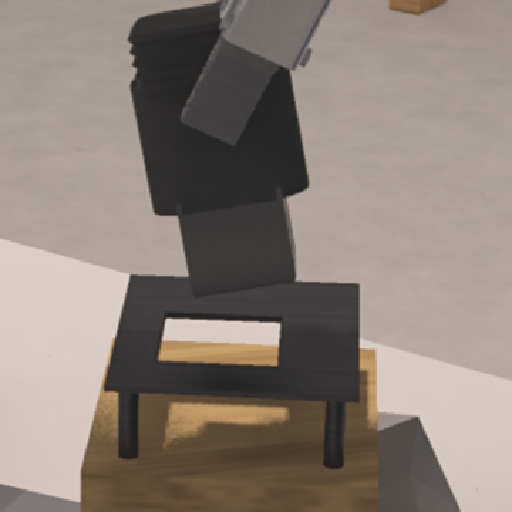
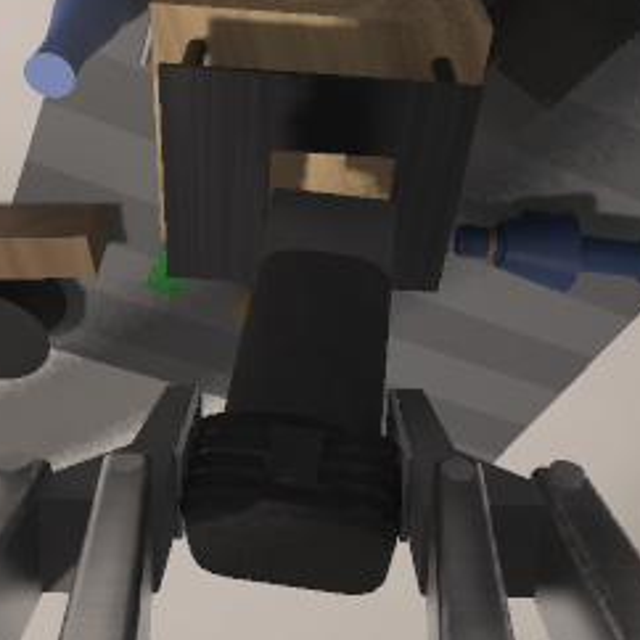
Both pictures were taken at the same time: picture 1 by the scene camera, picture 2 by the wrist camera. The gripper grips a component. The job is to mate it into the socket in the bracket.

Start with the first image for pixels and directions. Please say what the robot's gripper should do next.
Swing the component's back end 11° right and 7° closer to the camera, pivoting on its tip. Twist it 2° clockwise, as seen from its back end. Move the component 0.6 cm left. Then push it straight in.

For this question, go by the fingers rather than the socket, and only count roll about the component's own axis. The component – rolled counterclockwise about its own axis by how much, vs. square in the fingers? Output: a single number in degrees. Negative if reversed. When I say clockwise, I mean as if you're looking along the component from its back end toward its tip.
0

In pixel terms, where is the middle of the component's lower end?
(245, 276)

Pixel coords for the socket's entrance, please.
(220, 337)

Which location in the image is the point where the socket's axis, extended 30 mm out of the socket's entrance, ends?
(222, 225)

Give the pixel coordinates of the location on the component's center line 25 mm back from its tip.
(228, 179)

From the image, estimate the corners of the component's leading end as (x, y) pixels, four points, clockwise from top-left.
(199, 271), (294, 256), (294, 282), (195, 297)

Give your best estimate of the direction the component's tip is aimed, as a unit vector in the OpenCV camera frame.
[0.19, 0.96, 0.21]

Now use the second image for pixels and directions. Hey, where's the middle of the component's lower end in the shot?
(333, 231)

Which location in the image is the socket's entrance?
(328, 206)

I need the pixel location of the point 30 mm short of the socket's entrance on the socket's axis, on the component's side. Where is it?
(330, 294)

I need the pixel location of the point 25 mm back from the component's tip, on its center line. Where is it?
(318, 330)

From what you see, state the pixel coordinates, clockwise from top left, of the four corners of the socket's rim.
(270, 151), (396, 160), (380, 255), (265, 248)

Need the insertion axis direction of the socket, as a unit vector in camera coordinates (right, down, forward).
[-0.01, -0.56, 0.83]

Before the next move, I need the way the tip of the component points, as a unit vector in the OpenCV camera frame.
[0.12, -0.70, 0.70]

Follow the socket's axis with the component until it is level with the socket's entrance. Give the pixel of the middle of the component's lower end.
(331, 186)

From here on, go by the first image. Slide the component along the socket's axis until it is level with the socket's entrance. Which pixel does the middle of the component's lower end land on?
(244, 339)

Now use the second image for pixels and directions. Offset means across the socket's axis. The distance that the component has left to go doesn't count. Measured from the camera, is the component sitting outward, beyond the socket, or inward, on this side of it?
Inward

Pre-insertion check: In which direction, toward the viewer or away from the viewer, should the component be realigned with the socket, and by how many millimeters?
Away from the viewer, 6 mm
